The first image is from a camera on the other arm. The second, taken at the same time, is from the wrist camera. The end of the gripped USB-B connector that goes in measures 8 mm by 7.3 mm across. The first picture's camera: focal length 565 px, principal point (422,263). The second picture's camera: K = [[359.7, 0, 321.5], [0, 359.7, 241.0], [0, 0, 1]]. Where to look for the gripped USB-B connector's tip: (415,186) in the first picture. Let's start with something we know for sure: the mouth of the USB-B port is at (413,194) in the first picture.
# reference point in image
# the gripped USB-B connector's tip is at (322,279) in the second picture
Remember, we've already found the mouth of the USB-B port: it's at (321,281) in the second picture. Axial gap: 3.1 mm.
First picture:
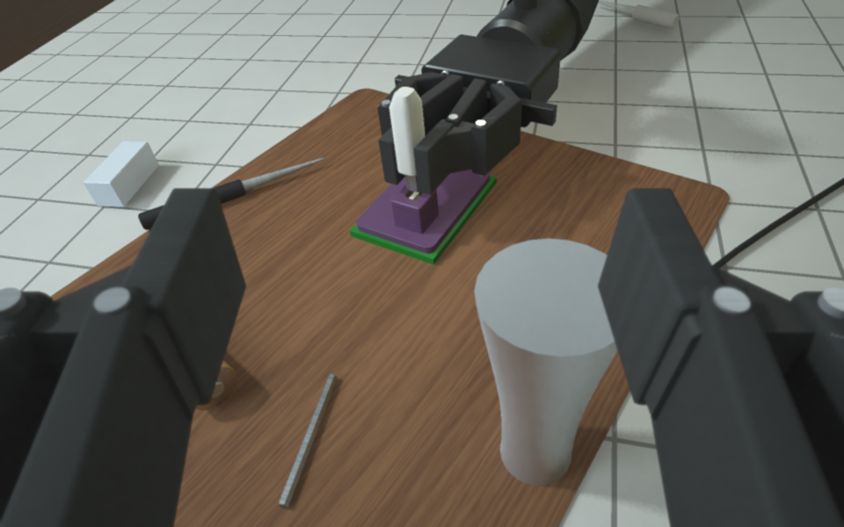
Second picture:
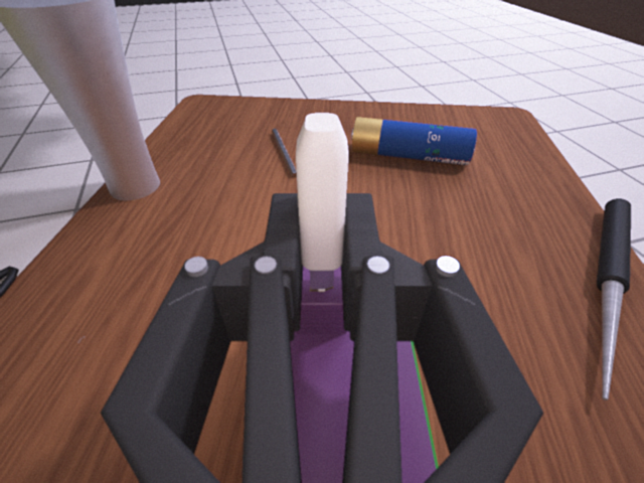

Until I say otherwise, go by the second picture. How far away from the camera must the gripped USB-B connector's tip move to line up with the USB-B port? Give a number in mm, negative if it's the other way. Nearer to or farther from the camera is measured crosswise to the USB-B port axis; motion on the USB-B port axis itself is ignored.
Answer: 2.2
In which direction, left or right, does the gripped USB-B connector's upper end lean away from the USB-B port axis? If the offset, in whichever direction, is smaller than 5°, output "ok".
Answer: ok
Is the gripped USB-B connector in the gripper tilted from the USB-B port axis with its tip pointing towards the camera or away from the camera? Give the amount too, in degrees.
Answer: 0°
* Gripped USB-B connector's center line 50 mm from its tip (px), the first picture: (404,98)
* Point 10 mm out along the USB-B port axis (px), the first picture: (411,178)
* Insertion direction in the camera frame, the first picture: [0.08, 0.71, 0.70]
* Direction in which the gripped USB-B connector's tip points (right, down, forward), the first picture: [0.08, 0.71, 0.70]
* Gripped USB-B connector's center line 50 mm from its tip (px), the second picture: (322,134)
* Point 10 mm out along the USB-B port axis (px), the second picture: (321,260)
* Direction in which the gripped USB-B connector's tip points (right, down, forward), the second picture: [0.00, 0.72, 0.69]
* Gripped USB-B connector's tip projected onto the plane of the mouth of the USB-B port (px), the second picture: (322,286)
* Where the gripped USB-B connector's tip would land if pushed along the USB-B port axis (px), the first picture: (415,191)
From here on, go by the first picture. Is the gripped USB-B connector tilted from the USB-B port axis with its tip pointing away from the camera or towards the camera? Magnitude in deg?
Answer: 0°
